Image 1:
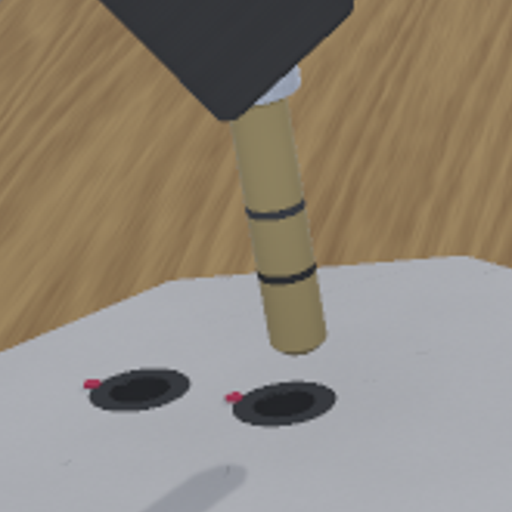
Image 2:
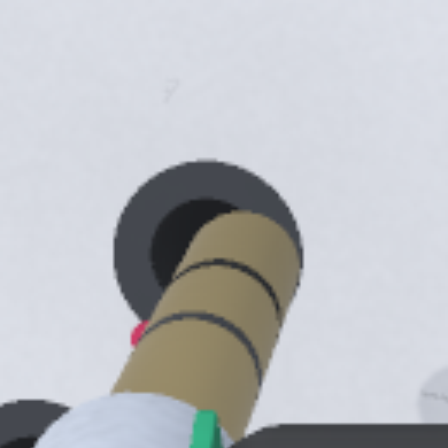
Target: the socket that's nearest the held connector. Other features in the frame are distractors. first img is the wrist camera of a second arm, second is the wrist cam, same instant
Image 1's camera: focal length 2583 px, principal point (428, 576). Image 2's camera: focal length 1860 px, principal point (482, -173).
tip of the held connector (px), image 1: (299, 346)
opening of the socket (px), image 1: (284, 403)
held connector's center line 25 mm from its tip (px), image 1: (262, 133)
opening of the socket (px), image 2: (207, 255)
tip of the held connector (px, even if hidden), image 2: (245, 261)
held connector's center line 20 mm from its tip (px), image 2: (181, 405)
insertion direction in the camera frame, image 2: [0.06, -0.06, 1.00]
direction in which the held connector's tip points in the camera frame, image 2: [0.02, -0.10, 0.99]
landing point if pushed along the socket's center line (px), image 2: (270, 221)
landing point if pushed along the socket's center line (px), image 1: (309, 414)
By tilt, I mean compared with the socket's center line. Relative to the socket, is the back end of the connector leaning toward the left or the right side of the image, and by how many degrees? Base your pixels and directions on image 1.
Toward the left side, 2 degrees
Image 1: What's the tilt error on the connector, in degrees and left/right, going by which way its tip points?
2° right
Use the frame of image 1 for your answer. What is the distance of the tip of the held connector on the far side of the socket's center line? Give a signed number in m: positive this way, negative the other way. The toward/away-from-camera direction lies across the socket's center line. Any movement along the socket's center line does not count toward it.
-0.0036
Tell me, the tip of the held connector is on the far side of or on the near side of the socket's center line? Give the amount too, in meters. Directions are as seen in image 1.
near side, 0.0036 m
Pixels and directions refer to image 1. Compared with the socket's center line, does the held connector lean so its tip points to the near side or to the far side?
far side
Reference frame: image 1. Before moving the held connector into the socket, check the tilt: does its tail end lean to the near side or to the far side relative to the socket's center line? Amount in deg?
near side, 3 deg
